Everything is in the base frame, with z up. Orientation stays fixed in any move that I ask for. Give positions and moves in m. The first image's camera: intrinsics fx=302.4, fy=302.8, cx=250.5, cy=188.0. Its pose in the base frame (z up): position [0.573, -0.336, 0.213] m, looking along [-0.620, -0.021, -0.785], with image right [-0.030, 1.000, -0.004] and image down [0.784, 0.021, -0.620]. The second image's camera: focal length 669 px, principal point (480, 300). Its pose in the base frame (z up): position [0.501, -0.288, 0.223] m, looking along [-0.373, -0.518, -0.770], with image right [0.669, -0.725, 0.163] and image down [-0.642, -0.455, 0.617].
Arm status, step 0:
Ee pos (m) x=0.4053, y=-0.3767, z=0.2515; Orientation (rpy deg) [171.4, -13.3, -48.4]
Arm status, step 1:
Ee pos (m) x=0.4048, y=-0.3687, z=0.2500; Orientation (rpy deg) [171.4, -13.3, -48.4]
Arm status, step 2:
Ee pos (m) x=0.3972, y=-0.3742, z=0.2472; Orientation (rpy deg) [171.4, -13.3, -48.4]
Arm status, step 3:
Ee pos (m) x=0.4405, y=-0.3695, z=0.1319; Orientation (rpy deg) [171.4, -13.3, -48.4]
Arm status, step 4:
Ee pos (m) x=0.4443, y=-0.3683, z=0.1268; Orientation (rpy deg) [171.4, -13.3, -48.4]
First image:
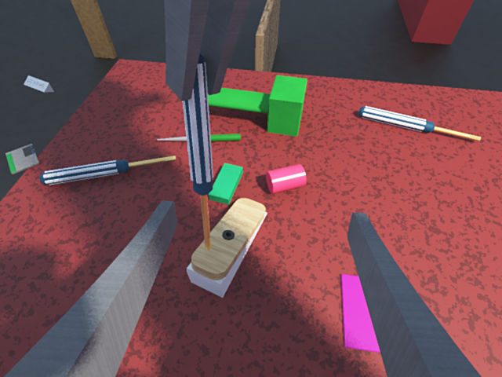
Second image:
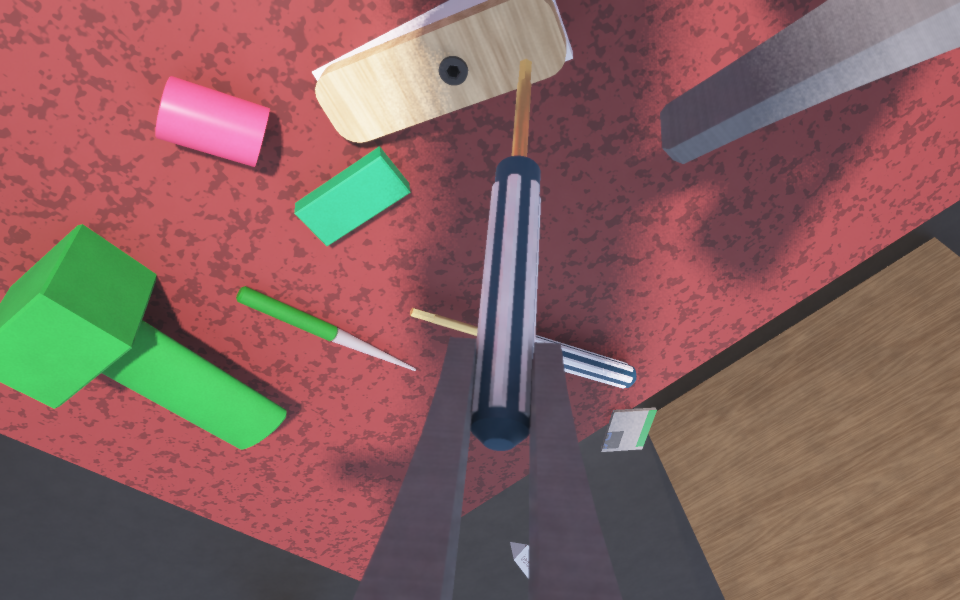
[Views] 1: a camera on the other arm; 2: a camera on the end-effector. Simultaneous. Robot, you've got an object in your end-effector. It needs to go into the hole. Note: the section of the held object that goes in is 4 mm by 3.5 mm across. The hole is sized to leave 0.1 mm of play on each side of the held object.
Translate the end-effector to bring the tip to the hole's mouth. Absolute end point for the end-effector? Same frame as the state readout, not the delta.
x=0.4269, y=-0.3570, z=0.1156
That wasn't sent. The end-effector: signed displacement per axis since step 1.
x=0.0395, y=0.0004, z=-0.1232
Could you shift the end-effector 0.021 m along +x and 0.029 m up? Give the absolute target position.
x=0.4653, y=-0.3683, z=0.1558
